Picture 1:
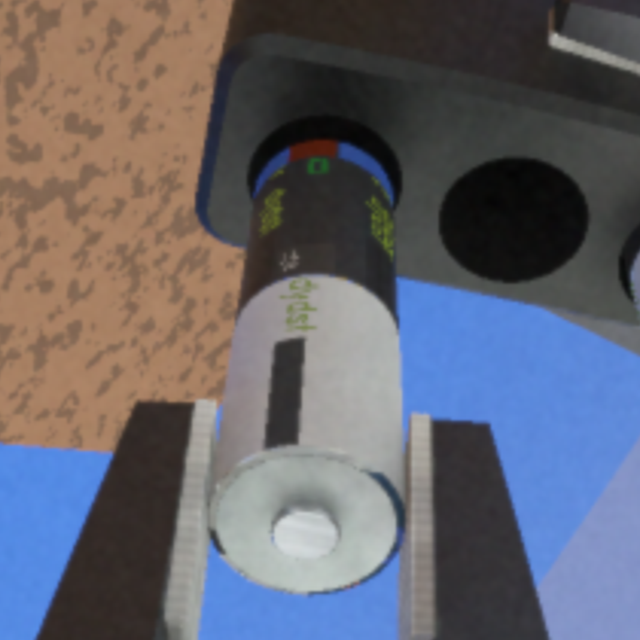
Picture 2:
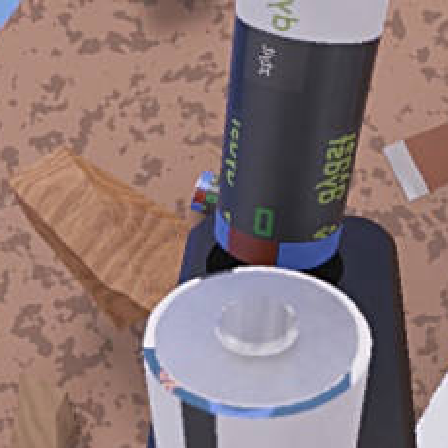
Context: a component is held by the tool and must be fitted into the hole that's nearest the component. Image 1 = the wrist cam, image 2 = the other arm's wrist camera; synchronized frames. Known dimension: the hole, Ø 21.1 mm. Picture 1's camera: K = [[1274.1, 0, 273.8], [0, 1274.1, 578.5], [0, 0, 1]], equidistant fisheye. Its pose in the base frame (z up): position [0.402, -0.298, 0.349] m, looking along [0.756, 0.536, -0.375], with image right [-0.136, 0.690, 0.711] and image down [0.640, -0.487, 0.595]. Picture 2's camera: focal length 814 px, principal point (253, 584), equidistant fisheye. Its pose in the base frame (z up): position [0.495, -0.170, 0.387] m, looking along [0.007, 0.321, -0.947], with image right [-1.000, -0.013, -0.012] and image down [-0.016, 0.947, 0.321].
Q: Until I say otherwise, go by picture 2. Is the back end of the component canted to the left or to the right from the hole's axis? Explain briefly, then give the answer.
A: Tip at (276, 236)
30 mm back along its center line: (303, 54)
If it were straight, that would be at (281, 53)
The difference has a component of 22.6 px to the right
At about 7.91 px/mm, that's 22.6 / 7.91 = 2.9 mm
Its back end leans asin(2.9 / 30) = 6° that way, so its tip points to the left
=> Right
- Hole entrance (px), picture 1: (324, 182)
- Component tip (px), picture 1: (323, 201)
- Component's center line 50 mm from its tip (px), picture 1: (311, 427)
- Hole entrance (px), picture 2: (275, 263)
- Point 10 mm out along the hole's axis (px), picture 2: (276, 209)
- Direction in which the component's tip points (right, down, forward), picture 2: [-0.10, 0.51, 0.85]
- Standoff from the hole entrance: 5.1 mm
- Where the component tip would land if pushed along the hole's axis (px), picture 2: (275, 263)
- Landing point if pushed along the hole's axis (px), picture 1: (324, 181)
